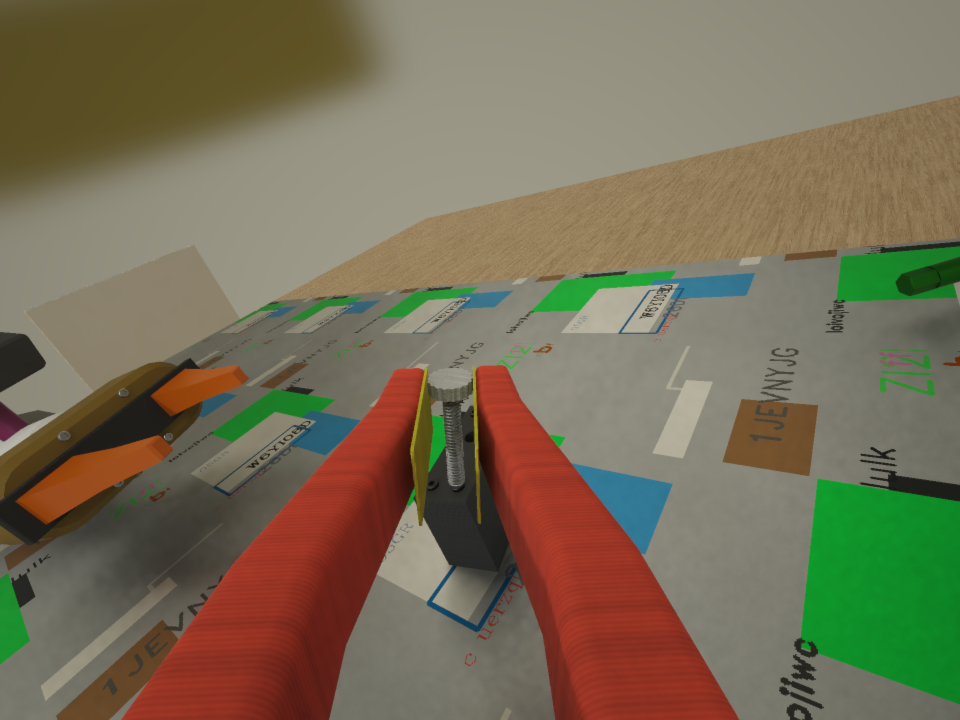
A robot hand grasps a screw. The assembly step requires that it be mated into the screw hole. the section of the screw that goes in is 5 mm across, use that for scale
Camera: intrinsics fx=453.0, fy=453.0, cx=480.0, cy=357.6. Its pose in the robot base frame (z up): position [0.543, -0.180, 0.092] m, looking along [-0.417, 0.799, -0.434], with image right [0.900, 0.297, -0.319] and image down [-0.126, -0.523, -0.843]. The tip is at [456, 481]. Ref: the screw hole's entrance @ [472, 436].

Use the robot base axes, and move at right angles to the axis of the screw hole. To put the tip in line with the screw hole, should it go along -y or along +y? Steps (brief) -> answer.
Move right ≈ 10.6 mm, along [0.82, 0.57, 0.00]
Move to the far side ≈ 29.2 mm, along [-0.57, 0.82, 0.00]
y: 10.6 × 0.57 + 29.2 × 0.82 = 30.0 mm
Answer: +y

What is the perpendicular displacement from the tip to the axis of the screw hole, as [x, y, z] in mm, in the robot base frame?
[-8.1, 30.0, 0.0]

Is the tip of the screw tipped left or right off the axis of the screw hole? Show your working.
Tip at [456, 481]
30 mm back along its center line: [450, 392]
If it were straight, that would be at [417, 398]
The difference has a component of 33.0 px right
At about 3.83 px/mm, that's 33.0 / 3.83 = 8.6 mm
Its top leans asin(8.6 / 30) = 17° that way, so its tip points left
Answer: left

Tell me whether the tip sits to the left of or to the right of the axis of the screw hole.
left

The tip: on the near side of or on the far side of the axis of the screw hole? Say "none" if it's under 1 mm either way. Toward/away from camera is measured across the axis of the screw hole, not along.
near side

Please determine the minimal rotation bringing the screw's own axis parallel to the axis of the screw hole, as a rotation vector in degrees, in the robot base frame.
[7, -16, 0]

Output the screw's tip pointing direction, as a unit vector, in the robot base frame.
[-0.27, -0.11, -0.96]

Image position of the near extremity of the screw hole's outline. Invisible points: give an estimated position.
[475, 441]

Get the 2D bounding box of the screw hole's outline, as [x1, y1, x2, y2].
[464, 430, 481, 442]

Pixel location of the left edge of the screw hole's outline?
[464, 440]

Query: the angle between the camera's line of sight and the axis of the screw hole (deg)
56

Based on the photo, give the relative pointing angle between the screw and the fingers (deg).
90

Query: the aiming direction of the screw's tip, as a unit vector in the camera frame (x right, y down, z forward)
[0.03, 0.90, 0.44]

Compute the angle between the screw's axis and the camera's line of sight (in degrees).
49

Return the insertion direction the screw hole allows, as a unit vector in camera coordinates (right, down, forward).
[0.32, 0.84, 0.43]

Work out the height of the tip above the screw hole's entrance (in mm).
8.3
